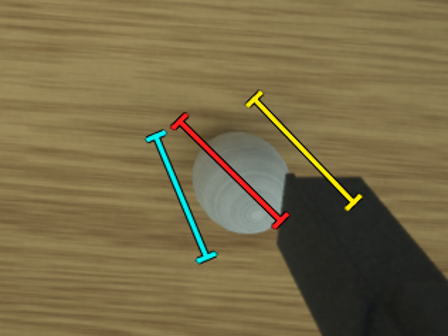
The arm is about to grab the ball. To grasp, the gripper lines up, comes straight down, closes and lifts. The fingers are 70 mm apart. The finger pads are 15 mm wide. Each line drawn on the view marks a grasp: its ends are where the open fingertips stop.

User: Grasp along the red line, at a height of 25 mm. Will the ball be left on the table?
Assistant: No.
